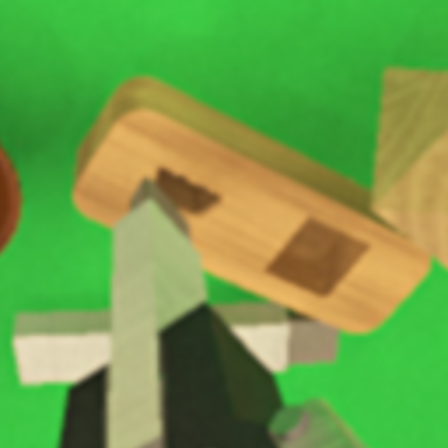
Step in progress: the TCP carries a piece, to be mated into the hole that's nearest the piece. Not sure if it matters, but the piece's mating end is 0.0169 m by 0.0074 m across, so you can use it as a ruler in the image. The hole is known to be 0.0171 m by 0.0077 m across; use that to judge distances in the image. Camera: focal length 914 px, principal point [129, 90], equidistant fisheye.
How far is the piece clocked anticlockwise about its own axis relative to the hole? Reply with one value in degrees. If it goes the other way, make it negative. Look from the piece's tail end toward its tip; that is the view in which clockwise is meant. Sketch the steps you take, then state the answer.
Across its tip, its midline runs from [144, 216] to [168, 199]
Matched to the hole, that would run from [148, 220] to [164, 196]
So it's rolled about 22° clockwise
Final answer: -22
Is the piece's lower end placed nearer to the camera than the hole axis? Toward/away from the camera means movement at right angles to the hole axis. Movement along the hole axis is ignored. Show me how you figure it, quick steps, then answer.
Tip at [156, 208], hole at [183, 195]
Gap along the axis ≈ 1.2 mm
Pushed straight in, it lands at [156, 205]
Its miss has a component of 7.6 px further from the camera
Scale that way ≈ 3.57 px/mm
Offset = 7.6 / 3.57 = 2.1 mm
Final answer: No
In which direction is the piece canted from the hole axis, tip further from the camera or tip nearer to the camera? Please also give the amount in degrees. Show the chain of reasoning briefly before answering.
If it were straight, the piece would be seen about 35° from end-on
It's seen about 28° from end-on
Its tail end leans 35 - 28 = 7° nearer to the camera, so its tip points further from the camera
Final answer: 7° further
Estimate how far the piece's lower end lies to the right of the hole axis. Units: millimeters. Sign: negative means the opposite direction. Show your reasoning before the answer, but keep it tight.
Tip at [156, 208], hole at [183, 195]
Gap along the axis ≈ 1.2 mm
Pushed straight in, it lands at [156, 205]
Its miss has a component of 28.1 px to the left
Scale that way ≈ 4.36 px/mm
Offset = 28.1 / 4.36 = 6.4 mm
Final answer: -6.4
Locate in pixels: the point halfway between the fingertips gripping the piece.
[171, 384]
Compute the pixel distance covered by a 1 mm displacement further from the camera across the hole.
3.6
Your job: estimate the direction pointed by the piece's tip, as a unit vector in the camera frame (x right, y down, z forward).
[0.00, -0.35, 0.94]
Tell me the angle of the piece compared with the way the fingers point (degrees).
0
